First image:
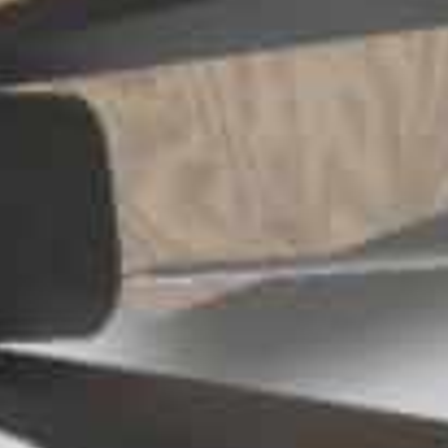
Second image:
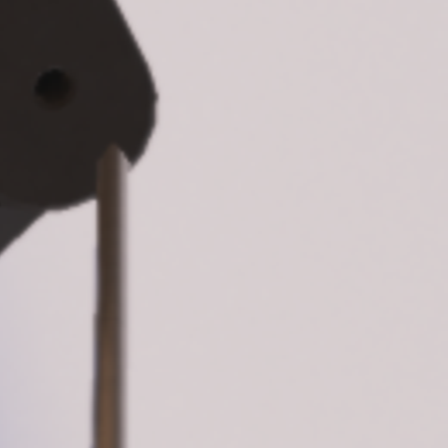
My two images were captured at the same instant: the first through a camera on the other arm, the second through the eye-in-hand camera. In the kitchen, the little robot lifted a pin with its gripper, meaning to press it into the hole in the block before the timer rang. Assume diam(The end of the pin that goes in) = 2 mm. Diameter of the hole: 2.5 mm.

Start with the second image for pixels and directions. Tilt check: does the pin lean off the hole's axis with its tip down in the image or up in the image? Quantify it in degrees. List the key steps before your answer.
Tip at (113, 144)
30 mm back along its center line: (109, 400)
If it were straight, that would be at (284, 327)
The difference has a component of 86.9 px down in the image
At about 16.43 px/mm, that's 86.9 / 16.43 = 5.3 mm
Its tail end leans asin(5.3 / 30) = 10° that way, so its tip points up in the image
So: Up, 10 deg

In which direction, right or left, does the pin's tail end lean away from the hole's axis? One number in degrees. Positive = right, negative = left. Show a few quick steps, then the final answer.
Tip at (113, 144)
30 mm back along its center line: (109, 400)
If it were straight, that would be at (284, 327)
The difference has a component of 148.8 px left
At about 17.86 px/mm, that's 148.8 / 17.86 = 8.3 mm
Its tail end leans asin(8.3 / 30) = 16° that way, so its tip points right
So: -16

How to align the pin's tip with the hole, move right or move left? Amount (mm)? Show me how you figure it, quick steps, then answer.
Tip at (113, 144), hole at (54, 88)
Gap along the axis ≈ 5.9 mm
Pushed straight in, it lands at (87, 116)
Its miss has a component of 36.8 px right
Scale that way ≈ 14.4 px/mm
Offset = 36.8 / 14.4 = 2.6 mm
So: Left, 2.6 mm

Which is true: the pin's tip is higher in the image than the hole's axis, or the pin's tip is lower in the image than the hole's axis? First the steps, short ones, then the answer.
Tip at (113, 144), hole at (54, 88)
Gap along the axis ≈ 5.9 mm
Pushed straight in, it lands at (87, 116)
Its miss has a component of 28.4 px down in the image
Scale that way ≈ 13.91 px/mm
Offset = 28.4 / 13.91 = 2.0 mm
So: Lower
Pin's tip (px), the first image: (124, 276)
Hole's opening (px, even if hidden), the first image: (77, 245)
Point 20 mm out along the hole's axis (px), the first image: (241, 243)
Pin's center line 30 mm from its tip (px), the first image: (422, 257)
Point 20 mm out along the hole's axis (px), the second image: (149, 190)
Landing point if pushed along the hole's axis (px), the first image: (74, 277)
